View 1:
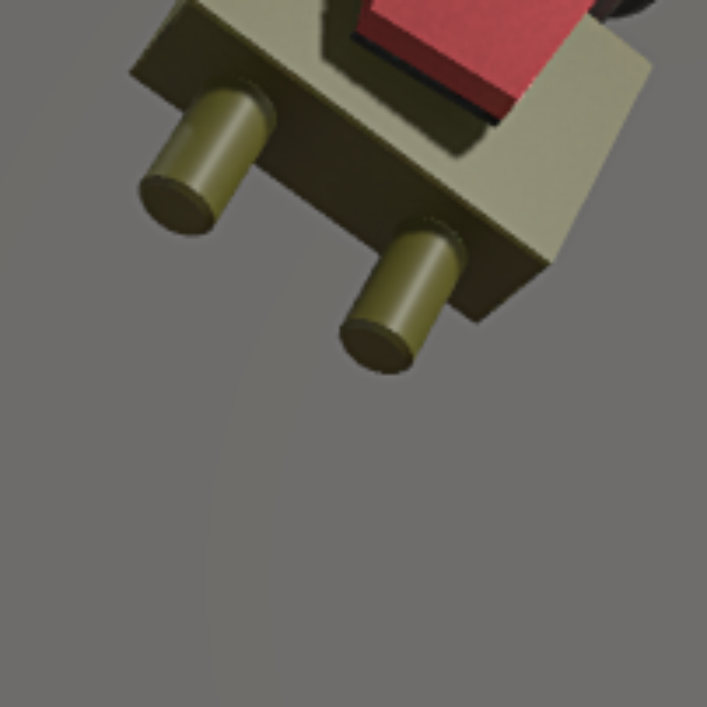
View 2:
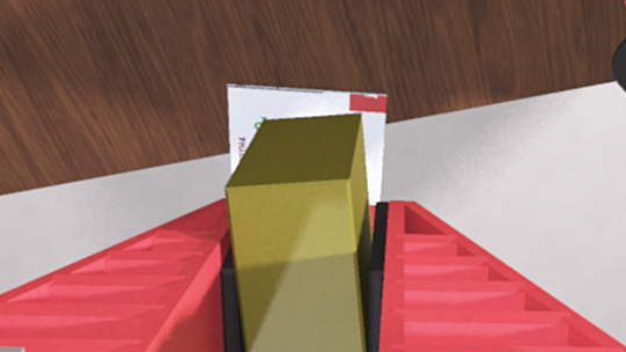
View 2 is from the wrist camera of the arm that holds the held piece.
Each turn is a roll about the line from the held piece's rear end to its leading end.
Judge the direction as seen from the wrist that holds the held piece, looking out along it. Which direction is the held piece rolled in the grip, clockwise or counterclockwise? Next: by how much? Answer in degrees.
counterclockwise, 5°
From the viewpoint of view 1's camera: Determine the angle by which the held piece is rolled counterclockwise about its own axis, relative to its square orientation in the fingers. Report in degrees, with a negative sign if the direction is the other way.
-5
